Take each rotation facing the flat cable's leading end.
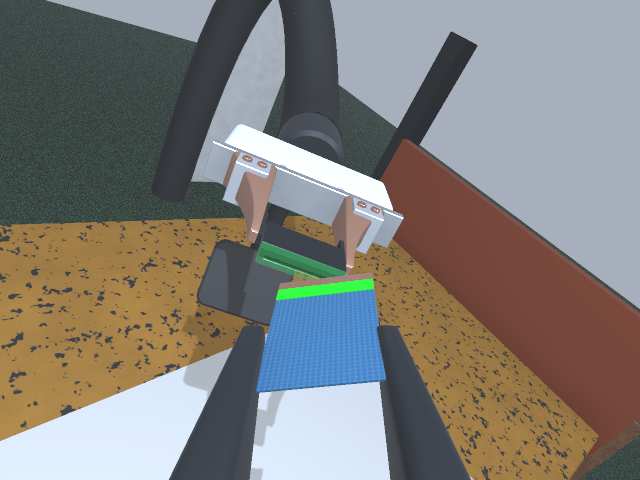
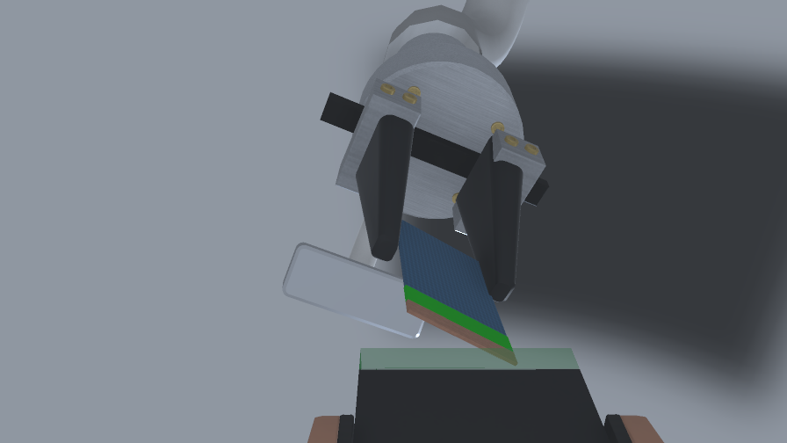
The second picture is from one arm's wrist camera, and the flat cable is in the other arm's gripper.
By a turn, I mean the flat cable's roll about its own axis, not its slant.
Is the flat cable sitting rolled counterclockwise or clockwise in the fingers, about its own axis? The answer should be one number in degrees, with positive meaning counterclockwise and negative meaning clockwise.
-9
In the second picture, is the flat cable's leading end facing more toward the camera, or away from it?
toward
